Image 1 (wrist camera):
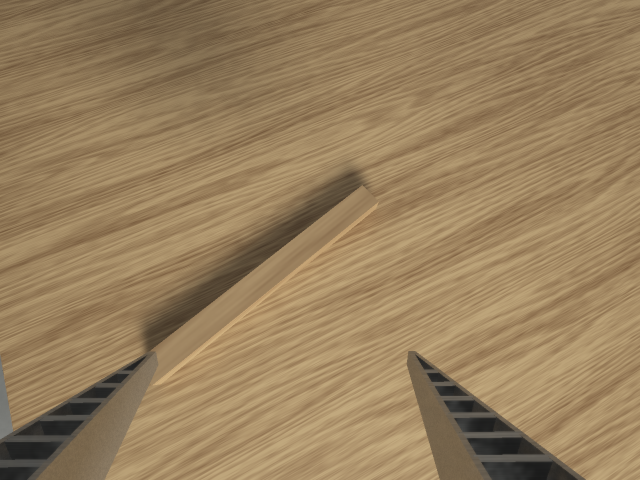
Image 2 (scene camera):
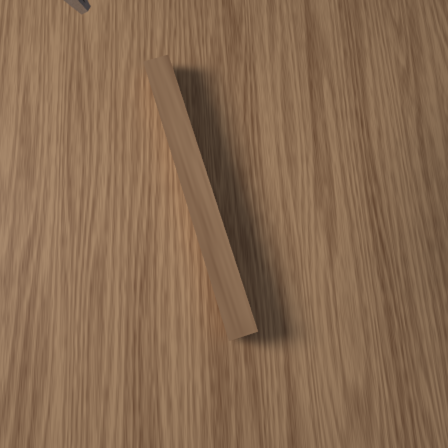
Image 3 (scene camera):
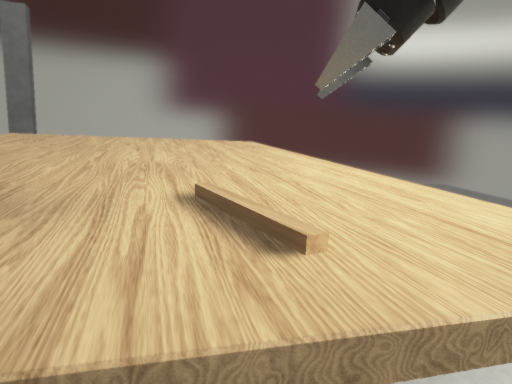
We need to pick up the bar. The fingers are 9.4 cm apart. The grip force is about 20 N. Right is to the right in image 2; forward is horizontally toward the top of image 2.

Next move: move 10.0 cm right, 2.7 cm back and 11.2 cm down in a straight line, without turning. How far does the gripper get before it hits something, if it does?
About 13.6 cm
